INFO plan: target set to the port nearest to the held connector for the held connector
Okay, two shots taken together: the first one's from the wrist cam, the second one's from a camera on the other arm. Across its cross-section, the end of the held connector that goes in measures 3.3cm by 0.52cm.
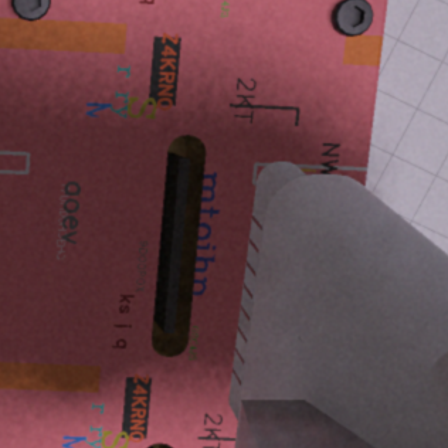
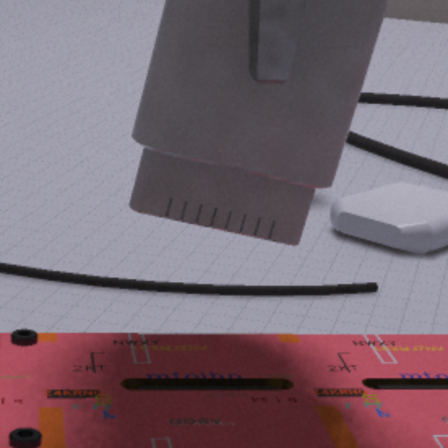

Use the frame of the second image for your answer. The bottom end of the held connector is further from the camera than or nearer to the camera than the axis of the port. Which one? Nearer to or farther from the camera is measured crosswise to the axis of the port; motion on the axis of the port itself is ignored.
further
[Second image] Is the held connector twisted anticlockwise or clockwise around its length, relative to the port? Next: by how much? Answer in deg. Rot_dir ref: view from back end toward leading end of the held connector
anticlockwise, 2°
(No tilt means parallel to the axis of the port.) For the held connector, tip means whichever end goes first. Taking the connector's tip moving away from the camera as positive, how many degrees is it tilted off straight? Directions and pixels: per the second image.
-2°
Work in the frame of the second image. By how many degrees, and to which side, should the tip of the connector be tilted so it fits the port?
12° to the right
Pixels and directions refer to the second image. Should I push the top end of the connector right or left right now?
Left
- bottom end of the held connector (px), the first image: x=263, y=294
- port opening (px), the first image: x=178, y=248
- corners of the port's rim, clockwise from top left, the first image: x=168, y=135, x=207, y=137, x=187, y=356, x=150, y=354
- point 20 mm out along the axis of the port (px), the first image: x=215, y=276
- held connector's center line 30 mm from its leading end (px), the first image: x=362, y=432
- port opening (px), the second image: x=208, y=384
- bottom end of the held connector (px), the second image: x=215, y=225
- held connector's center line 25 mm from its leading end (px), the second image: x=251, y=94
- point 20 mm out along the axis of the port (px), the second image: x=214, y=285
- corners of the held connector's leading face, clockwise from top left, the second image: x=128, y=203, x=293, y=239, x=300, y=247, x=132, y=211
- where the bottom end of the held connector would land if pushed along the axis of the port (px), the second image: x=205, y=378
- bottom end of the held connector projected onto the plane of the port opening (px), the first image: x=196, y=247
